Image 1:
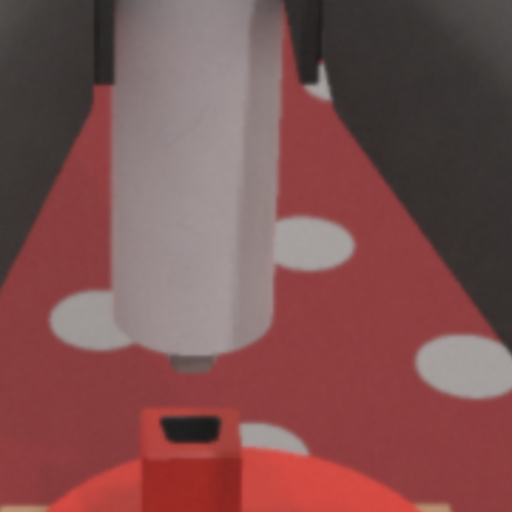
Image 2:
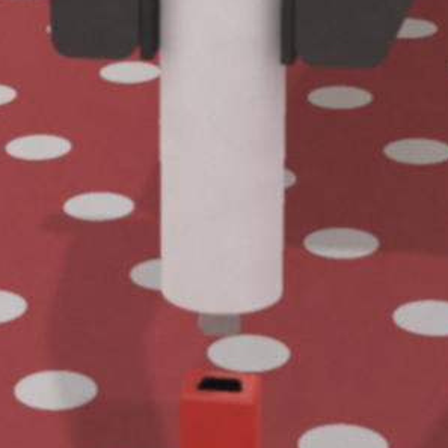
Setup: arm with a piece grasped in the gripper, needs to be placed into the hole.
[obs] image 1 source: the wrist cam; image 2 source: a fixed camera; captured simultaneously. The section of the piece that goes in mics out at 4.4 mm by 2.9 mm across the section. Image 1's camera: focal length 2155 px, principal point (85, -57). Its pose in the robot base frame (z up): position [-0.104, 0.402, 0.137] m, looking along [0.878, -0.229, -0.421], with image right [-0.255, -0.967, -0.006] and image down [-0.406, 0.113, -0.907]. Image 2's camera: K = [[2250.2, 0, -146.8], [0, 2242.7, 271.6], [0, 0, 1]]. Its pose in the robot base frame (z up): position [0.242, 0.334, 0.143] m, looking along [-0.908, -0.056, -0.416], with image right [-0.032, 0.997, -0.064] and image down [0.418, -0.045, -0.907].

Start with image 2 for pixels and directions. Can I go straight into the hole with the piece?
Yes. It's lined up and straight, so push it straight in.
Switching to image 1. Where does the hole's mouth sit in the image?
(191, 429)
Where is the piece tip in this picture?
(191, 363)
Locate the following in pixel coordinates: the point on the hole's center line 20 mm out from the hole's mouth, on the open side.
(195, 213)
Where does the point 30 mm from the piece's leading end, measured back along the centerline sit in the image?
(197, 21)
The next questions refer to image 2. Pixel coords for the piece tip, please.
(221, 331)
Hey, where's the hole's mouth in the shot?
(220, 384)
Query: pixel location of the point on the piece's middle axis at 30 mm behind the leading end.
(222, 61)
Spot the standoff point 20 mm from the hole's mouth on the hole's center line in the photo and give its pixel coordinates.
(221, 211)
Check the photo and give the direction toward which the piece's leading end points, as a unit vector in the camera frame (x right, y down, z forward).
[0.06, 0.91, 0.42]
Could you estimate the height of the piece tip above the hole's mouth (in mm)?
6.3 mm
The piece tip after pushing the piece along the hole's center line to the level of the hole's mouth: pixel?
(221, 384)
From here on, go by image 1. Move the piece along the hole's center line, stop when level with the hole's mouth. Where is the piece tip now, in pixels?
(190, 429)
